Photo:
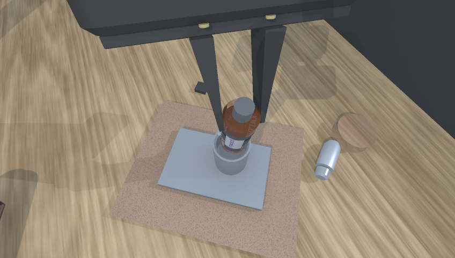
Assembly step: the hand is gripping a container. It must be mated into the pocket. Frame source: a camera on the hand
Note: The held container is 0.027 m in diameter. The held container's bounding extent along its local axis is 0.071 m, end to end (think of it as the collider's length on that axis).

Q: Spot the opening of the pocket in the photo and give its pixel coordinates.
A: [231, 143]

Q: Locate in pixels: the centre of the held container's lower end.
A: [233, 140]

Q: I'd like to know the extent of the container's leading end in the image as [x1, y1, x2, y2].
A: [221, 129, 245, 151]

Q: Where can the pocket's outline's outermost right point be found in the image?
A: [247, 144]

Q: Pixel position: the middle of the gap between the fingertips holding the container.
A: [239, 121]

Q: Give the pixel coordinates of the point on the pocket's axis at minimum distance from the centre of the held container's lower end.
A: [232, 138]

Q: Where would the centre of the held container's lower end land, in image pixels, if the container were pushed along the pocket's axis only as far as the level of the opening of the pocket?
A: [233, 144]

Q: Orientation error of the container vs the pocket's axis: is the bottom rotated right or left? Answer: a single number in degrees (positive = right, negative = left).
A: -4

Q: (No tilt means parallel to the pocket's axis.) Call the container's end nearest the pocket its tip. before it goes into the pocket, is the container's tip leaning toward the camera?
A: no

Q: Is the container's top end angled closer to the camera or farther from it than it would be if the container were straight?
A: It's angled closer to the camera.
